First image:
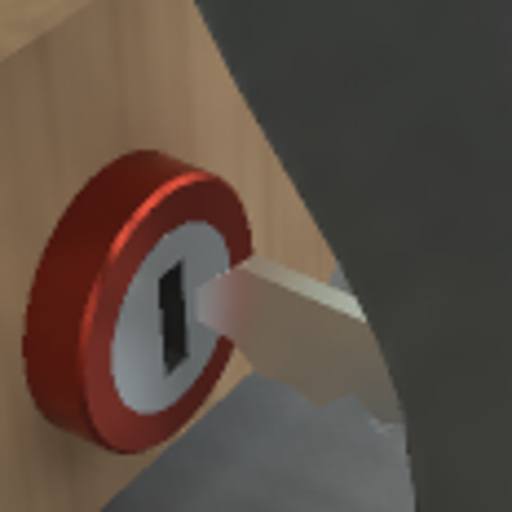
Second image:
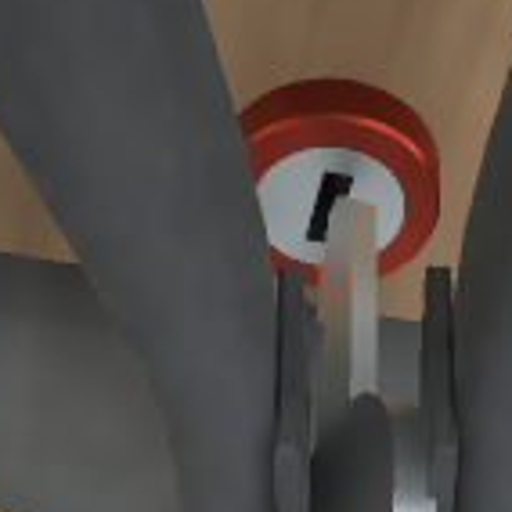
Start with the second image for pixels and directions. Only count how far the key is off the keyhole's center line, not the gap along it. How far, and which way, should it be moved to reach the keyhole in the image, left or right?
2 mm left

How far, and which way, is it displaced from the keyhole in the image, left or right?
2 mm right

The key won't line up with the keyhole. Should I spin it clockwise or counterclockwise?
Spin it 10° counterclockwise.

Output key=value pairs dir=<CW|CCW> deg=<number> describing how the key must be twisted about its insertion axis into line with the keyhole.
dir=CCW deg=10

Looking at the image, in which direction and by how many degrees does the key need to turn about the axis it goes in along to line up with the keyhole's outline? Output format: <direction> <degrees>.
counterclockwise 10

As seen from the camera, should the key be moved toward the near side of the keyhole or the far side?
far

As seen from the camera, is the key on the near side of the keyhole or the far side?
near

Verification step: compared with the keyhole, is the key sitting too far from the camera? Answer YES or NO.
NO
